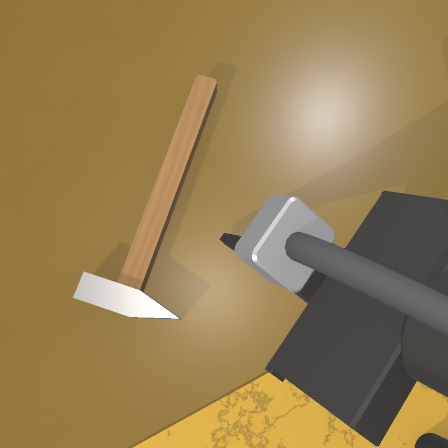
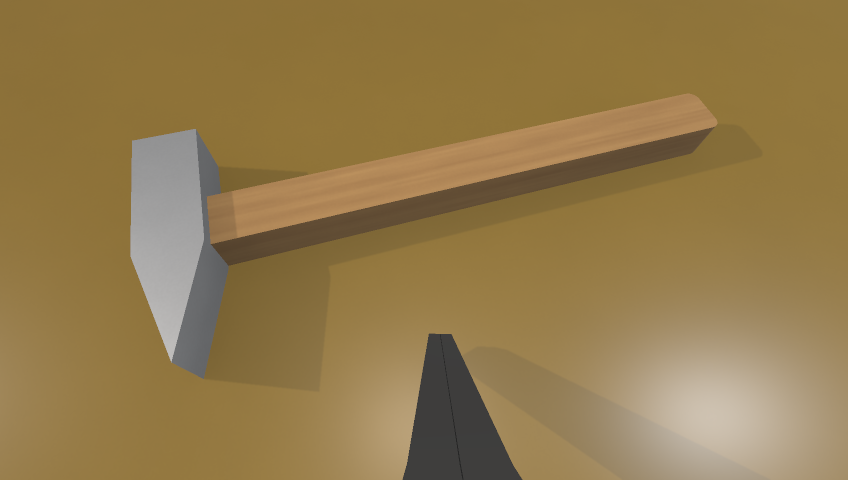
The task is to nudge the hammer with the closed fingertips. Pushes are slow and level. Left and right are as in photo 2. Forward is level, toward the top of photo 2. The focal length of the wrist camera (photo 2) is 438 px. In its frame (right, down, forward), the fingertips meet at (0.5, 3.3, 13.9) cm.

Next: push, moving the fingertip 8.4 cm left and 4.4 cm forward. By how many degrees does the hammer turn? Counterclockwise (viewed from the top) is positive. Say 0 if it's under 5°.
0

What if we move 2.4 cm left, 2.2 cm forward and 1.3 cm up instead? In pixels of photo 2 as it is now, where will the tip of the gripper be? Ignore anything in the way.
(364, 263)

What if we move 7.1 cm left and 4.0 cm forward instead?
(238, 230)

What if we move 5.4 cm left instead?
(268, 341)

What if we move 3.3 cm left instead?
(336, 342)
